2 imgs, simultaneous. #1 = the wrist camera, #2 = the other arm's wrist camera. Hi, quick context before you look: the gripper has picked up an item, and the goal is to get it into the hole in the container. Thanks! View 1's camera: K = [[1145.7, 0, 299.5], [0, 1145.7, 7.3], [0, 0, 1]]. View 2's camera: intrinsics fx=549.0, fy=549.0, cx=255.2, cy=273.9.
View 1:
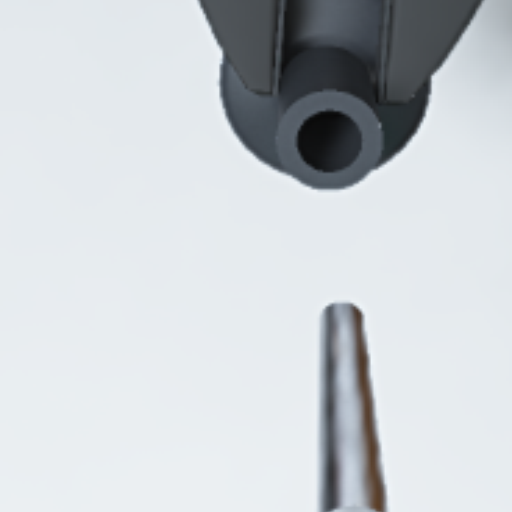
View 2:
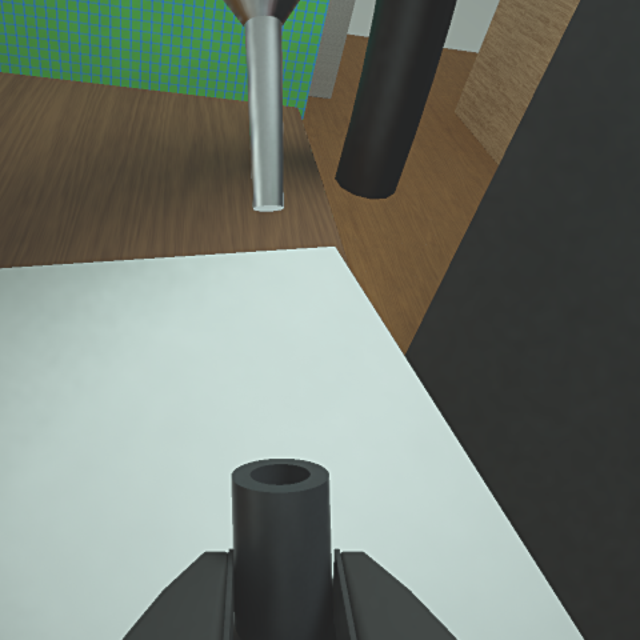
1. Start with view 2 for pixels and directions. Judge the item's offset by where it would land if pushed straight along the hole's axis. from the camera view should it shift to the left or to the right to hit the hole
to the right
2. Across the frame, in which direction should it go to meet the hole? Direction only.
right
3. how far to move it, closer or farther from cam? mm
closer, 5 mm
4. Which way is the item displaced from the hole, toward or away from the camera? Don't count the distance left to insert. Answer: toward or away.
away
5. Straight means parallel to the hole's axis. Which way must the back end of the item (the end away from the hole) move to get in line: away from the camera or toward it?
Toward it
